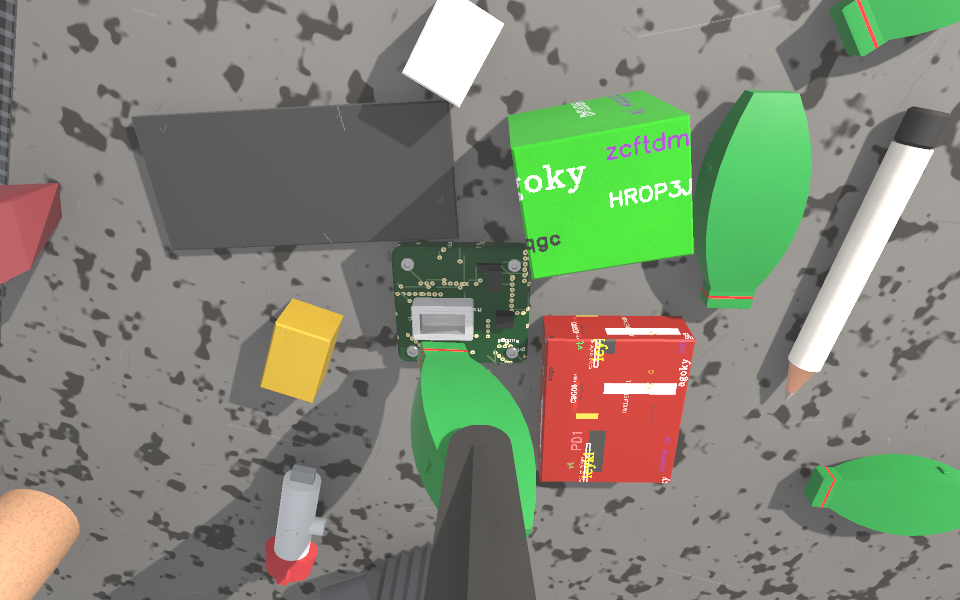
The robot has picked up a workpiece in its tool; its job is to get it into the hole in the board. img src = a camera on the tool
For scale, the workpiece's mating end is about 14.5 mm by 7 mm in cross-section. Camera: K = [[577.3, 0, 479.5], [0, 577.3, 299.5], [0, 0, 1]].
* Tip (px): x=440, y=350
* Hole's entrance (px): x=442, y=324
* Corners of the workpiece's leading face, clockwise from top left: x=422, y=341, x=463, y=343, x=457, y=358, x=417, y=357
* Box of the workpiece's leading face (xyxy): [417, 341, 463, 358]
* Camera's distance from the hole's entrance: 19.3 cm
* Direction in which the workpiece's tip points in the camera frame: [-0.27, -0.58, 0.77]
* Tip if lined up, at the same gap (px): x=439, y=339
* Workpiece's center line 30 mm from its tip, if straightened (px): x=430, y=407
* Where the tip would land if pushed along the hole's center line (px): x=443, y=334
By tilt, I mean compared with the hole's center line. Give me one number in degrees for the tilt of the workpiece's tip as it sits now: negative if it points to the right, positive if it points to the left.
+19°
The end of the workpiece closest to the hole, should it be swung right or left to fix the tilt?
It should be swung right.
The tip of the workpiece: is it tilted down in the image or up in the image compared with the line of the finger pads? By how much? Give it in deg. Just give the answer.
Up, 11 degrees
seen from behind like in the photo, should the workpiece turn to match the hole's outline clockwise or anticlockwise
anticlockwise
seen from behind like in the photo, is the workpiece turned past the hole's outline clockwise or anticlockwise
clockwise
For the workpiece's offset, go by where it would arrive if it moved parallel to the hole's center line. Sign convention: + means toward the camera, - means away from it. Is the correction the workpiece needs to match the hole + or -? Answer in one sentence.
The correction is +.
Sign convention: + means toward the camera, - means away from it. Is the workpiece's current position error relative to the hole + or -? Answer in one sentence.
The error is -.
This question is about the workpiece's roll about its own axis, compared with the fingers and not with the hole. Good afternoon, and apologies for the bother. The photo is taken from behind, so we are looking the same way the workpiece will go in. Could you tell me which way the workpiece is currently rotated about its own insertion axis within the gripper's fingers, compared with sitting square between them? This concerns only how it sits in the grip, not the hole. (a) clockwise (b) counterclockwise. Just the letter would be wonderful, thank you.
a
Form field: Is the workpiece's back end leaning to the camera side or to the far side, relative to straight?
The back end leans 8° to the far side.
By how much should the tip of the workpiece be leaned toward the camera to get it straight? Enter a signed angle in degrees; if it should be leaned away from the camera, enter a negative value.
-8°
